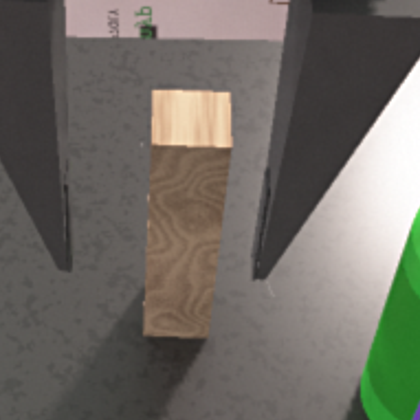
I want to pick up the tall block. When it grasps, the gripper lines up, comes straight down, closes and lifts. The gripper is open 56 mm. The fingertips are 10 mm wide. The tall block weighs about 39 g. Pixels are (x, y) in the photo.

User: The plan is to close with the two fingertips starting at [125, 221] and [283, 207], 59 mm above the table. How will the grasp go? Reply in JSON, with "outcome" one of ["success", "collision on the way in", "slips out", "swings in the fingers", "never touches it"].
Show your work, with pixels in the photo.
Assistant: Way in: clear.
The fingers overlap it by 45 mm from their tips.
Width at the pads: 28 mm
Once gripped, the pads press on it head-on.
Weight: about 39 g
Center of mass: [183, 224], 3 mm horizontally from the middle of where it's gripped
The pads can hold that.
Answer: {"outcome": "success"}
